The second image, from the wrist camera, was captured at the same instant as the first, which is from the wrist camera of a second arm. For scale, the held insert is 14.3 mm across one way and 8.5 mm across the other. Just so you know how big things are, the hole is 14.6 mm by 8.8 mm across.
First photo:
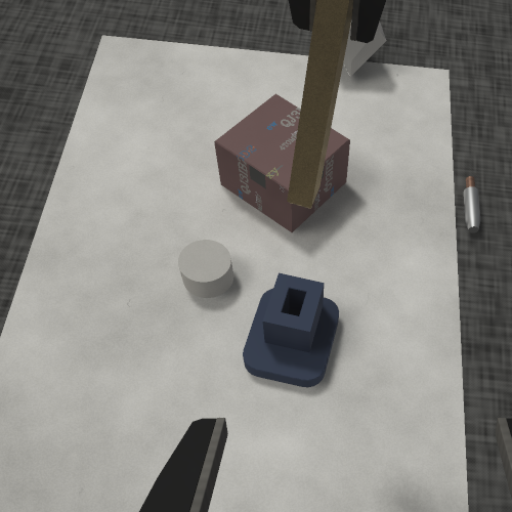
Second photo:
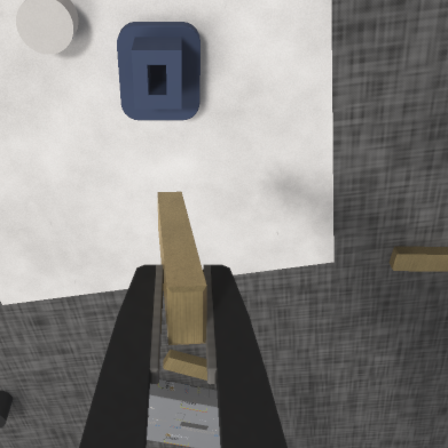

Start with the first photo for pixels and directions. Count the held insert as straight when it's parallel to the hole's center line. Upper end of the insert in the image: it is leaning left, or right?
right
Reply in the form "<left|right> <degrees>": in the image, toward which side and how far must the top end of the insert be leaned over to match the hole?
left 8
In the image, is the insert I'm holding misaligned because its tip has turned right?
No
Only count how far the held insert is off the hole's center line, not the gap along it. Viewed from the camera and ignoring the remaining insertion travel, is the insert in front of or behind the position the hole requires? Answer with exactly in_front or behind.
in_front
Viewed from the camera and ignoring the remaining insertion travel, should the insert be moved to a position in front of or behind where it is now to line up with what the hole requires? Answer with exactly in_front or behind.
behind
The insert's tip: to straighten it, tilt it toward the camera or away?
Away, by 15°.
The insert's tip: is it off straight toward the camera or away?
Toward, by 15°.
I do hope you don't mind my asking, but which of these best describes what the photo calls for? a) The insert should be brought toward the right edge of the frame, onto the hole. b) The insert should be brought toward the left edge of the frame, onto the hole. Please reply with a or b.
b
